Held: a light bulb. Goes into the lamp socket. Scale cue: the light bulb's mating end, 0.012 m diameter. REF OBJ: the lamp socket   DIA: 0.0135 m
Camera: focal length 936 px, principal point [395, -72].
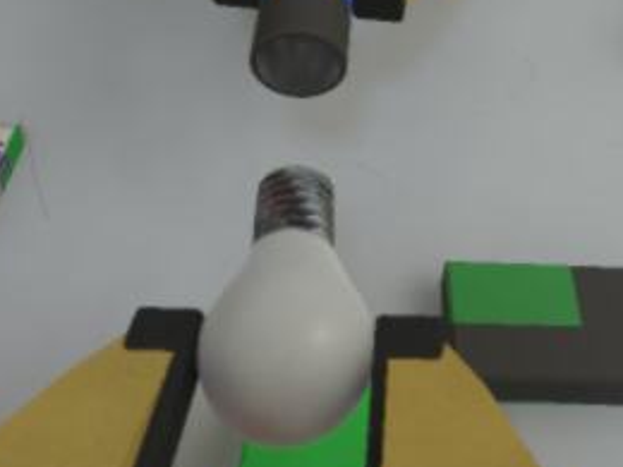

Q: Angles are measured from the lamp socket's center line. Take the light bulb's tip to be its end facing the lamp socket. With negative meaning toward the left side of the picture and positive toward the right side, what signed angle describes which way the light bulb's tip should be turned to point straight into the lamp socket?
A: +3°

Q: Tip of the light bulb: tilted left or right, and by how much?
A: Left by 3°

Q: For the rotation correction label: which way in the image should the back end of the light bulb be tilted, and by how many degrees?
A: Left, 3°

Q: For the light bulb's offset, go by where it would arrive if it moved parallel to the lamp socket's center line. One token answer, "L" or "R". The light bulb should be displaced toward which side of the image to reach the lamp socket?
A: L

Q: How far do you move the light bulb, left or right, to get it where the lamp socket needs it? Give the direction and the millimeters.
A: 2 mm left

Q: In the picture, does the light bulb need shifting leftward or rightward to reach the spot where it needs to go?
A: It needs shifting leftward.

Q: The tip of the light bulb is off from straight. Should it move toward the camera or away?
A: toward

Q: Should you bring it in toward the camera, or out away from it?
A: In toward the camera

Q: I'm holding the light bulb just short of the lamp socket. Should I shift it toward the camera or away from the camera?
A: I should shift it toward the camera.

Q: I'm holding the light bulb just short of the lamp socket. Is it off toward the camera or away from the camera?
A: It's off away from the camera.
